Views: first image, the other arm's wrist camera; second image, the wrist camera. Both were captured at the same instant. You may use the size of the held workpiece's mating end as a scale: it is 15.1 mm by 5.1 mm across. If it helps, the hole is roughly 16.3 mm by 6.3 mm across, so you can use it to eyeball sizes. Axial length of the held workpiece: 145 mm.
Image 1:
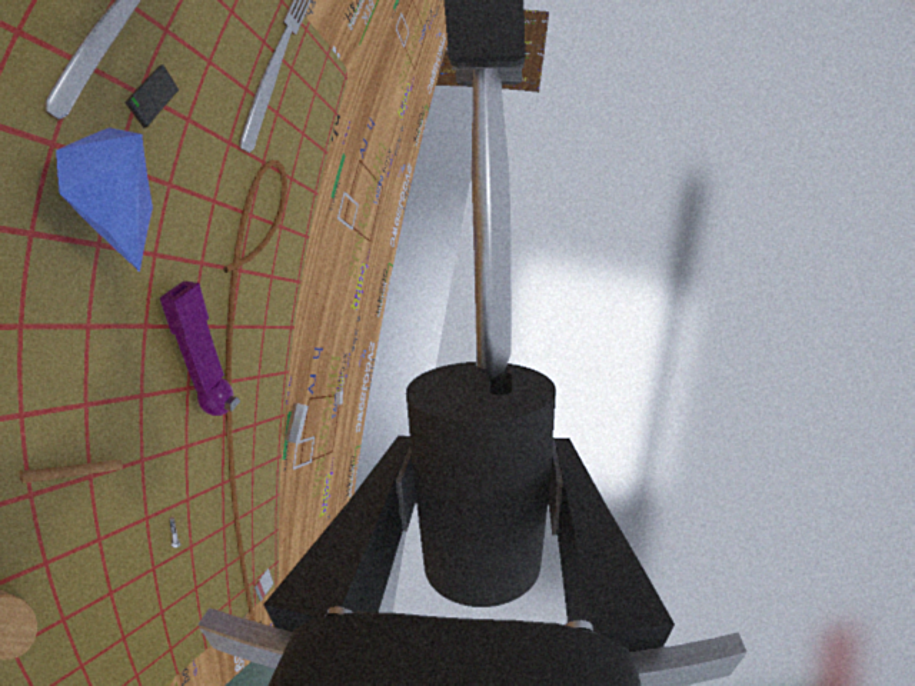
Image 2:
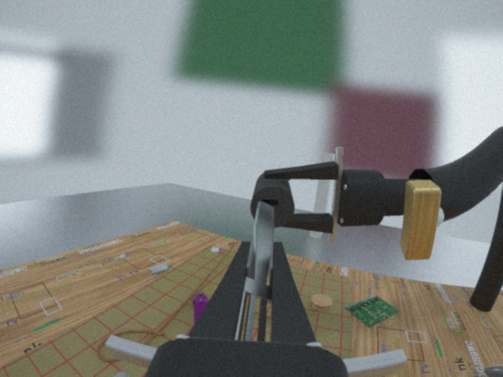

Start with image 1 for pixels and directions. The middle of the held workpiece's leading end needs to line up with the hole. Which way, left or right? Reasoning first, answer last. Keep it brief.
Leading end at (494, 372), hole at (500, 382)
Gap along the axis ≈ 1.6 mm
Pushed straight in, it lands at (494, 378)
Its miss has a component of 6.0 px left
Scale that way ≈ 3.61 px/mm
Offset = 6.0 / 3.61 = 1.7 mm
So: Right
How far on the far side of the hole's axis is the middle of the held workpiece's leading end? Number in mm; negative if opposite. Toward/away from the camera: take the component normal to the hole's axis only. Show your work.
Image 1: leading end at (494, 372), hole at (500, 382)
Image 2: leading end at (265, 205), hole at (269, 202)
Let g be the gap along the axis, d the offset away from image 1's camera, and s the offset to the right in image 1
s ≈ -1.7 mm
In image 1 it looks 2.7 mm out along the axis: 0.92 g + 0.39 d = 2.7
In image 2 it looks -3.2 mm across the axis (right is positive): -1.0 d - 0.05 s = -3.2
Solving: g = 1.5 mm, d = 3.3 mm
So: 3.3
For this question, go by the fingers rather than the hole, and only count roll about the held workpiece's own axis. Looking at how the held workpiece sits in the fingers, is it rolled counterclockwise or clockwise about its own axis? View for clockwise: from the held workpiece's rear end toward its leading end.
Clockwise
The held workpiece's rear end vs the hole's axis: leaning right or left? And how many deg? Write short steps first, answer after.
Leading end at (494, 372)
50 mm back along its center line: (491, 188)
If it were straight, that would be at (491, 188)
The difference has a component of 0.0 px left
At about 3.93 px/mm, that's 0.0 / 3.93 = 0.0 mm
Its rear end leans asin(0.0 / 50) = 0° that way
So: 0 deg
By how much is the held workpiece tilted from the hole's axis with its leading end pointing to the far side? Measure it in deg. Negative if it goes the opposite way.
0
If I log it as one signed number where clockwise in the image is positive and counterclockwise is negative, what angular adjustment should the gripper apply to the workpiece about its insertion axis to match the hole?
-26°
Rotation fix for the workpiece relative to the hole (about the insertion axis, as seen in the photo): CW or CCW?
CCW
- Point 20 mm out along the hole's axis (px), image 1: (500, 311)
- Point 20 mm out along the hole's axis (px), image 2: (269, 211)
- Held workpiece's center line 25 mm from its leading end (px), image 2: (265, 216)
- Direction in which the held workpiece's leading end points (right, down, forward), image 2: [0.08, -0.29, 0.95]
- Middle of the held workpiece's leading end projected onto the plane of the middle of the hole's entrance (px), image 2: (265, 204)
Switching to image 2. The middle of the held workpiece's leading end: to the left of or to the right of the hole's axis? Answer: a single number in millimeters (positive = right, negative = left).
-3.1
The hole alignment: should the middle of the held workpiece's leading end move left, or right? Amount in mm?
Right, 3.1 mm
